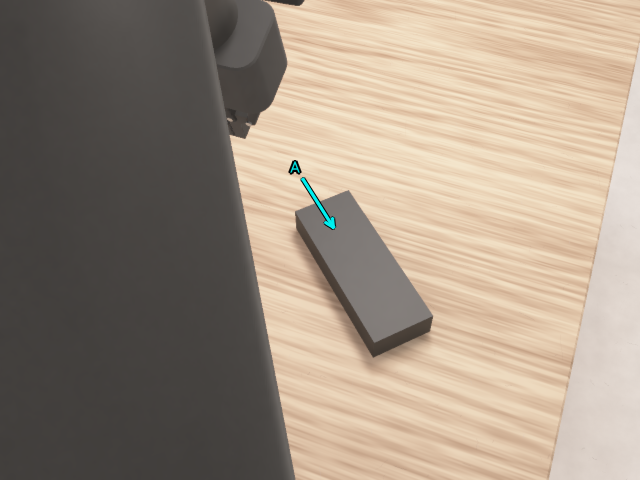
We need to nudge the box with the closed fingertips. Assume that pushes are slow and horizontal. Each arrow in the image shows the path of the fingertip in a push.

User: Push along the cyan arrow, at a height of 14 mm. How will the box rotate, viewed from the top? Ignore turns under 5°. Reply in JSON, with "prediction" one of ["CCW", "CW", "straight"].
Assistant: {"prediction": "straight"}
